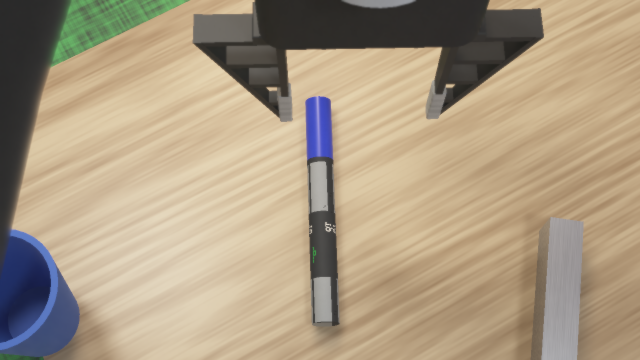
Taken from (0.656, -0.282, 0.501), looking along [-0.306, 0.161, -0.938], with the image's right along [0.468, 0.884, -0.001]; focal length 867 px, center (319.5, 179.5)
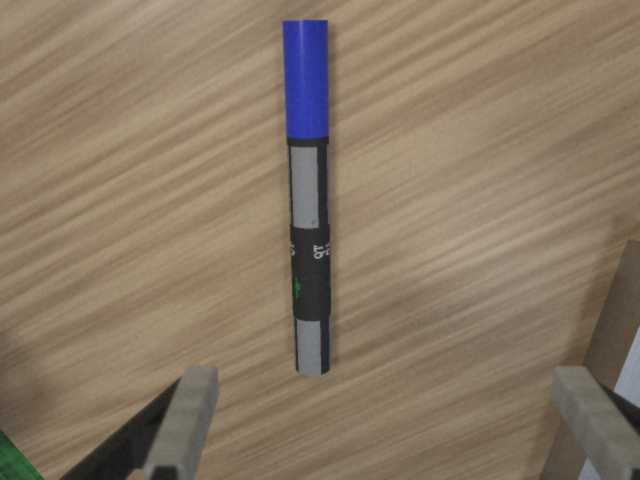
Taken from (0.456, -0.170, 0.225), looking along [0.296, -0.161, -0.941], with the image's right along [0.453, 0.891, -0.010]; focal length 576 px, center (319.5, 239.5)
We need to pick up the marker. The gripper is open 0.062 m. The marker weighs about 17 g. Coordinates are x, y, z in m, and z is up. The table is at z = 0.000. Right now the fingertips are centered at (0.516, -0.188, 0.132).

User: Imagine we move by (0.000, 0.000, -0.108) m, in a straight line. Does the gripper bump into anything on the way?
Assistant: No.

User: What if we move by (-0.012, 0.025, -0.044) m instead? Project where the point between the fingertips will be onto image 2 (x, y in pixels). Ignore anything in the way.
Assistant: (438, 203)
